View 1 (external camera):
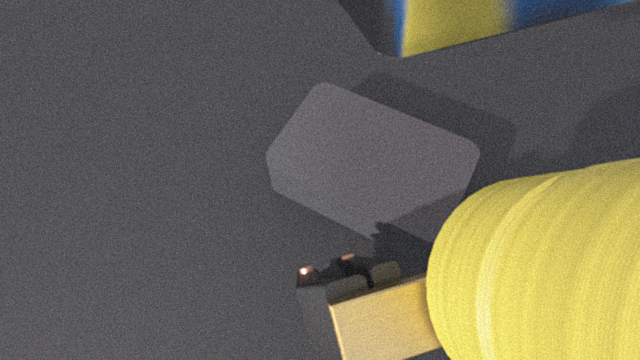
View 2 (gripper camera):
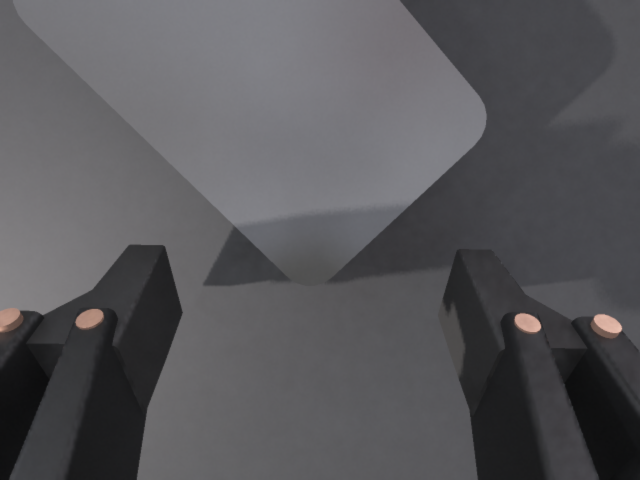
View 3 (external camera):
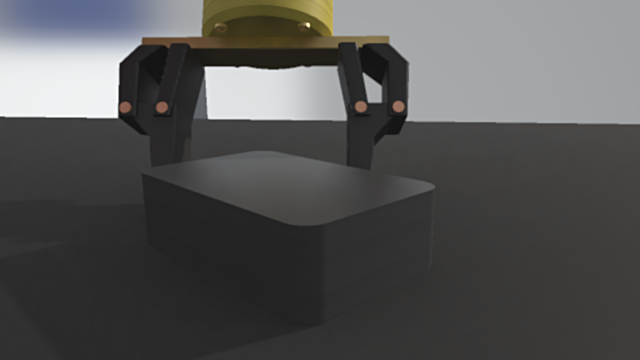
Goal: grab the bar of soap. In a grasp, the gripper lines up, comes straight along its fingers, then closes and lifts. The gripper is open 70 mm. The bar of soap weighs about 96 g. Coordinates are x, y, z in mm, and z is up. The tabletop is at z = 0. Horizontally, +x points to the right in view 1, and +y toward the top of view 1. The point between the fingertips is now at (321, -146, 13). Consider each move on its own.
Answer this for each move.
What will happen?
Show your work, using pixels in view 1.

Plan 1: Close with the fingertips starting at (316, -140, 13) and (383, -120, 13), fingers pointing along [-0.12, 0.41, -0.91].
Open fingertips: (420, 246) and (563, 204)
Their height above the table: 13 mm
Way in: a finger hits the bar of soap at (429, 241).
Answer: A finger hits the bar of soap on the way in.

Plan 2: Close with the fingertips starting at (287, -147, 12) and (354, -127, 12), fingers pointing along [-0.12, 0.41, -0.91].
Open fingertips: (353, 262) and (501, 220)
Their height above the table: 12 mm
Way in: clear.
The fingers overlap it by 15 mm from their tips.
They meet a corner or a slope.
That's too steep for friction to hold.
Answer: It slips out as the fingers close.

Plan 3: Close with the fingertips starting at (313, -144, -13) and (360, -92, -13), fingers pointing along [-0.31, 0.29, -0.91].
Open fingertips: (403, 272) and (480, 178)
Their height above the table: -13 mm
Way in: a finger hits the table at (433, 307).
Answer: A finger hits the table on the way in.

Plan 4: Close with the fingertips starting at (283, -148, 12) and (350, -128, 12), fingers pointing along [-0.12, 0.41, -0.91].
Open fingertips: (345, 265) and (493, 222)
Their height above the table: 12 mm
Way in: clear.
The fingers overlap it by 14 mm from their tips.
They meet a corner or a slope.
That's too steep for friction to hold.
Answer: It slips out as the fingers close.

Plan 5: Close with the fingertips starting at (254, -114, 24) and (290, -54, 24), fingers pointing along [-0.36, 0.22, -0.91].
Open fingertips: (277, 182) and (353, 79)
Their height above the table: 24 mm
Way in: clear.
The fingers overlap it by 7 mm from their tips.
Width at the pads: 54 mm
Once gripped, the pads press on it head-on.
Weight: about 96 g
Center of mass: (370, 167)
The pads can hold that.
Answer: It's held firmly, and lifts cleanly.

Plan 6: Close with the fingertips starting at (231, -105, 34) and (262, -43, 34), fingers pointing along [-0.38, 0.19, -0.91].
Open fingertips: (222, 153) and (298, 48)
Their height above the table: 34 mm
Way in: clear.
Between the pads: nothing. They close 8 mm to the side of it.
Answer: The fingers miss it, and close on air.

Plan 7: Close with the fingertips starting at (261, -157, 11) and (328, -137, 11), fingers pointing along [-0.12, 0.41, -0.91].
Open fingertips: (291, 286) and (445, 241)
Their height above the table: 11 mm
Way in: a finger hits the bar of soap at (451, 221).
Answer: A finger hits the bar of soap on the way in.

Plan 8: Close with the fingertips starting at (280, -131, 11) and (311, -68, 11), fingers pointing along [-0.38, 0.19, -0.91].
Open fingertips: (337, 229) and (394, 117)
Their height above the table: 11 mm
Way in: clear.
The fingers overlap it by 22 mm from their tips.
Width at the pads: 56 mm
Once gripped, the pads press on it head-on.
Weight: about 96 g
Center of mass: (370, 167)
The pads can hold that.
Answer: It's held firmly, and lifts cleanly.
